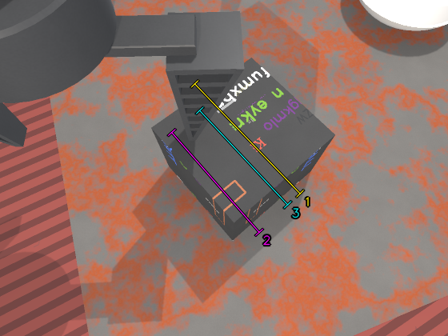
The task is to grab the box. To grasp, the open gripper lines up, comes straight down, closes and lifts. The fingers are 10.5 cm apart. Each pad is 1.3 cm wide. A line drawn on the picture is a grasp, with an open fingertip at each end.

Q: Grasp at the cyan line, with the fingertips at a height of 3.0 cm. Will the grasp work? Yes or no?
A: Yes
